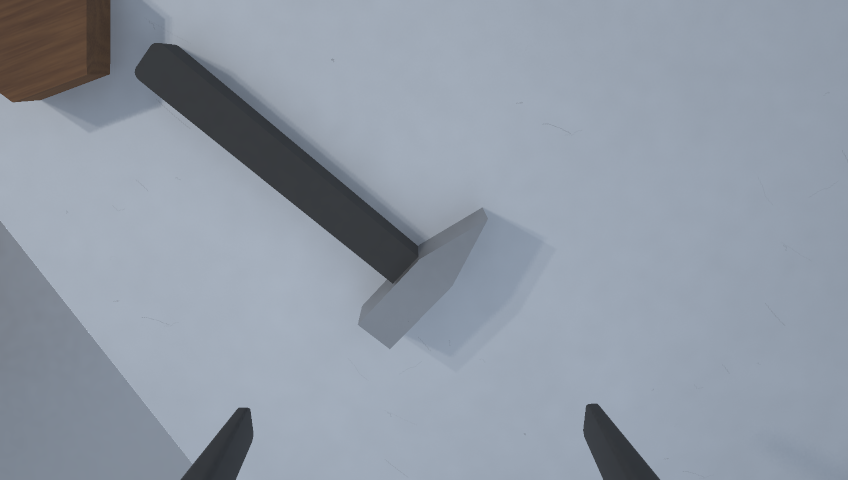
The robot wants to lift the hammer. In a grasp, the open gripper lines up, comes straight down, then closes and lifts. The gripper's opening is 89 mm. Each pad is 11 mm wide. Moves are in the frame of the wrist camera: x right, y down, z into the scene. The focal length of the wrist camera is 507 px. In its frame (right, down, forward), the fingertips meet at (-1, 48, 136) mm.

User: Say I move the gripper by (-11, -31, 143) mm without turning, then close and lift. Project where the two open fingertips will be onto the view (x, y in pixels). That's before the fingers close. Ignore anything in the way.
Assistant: (320, 271) and (482, 270)

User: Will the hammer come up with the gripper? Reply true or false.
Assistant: true

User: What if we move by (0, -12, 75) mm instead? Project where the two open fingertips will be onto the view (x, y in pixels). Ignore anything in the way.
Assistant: (313, 329) and (527, 327)
